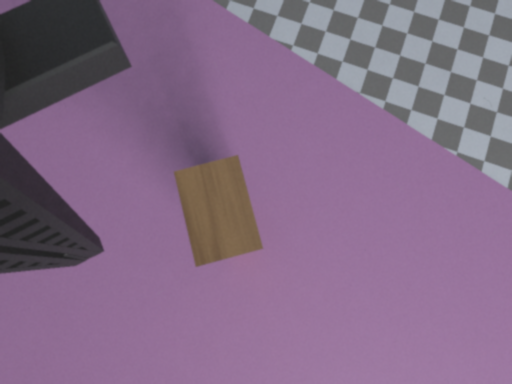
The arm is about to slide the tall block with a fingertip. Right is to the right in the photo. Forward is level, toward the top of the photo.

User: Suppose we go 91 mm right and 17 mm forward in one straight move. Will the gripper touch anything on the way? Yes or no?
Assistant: Yes
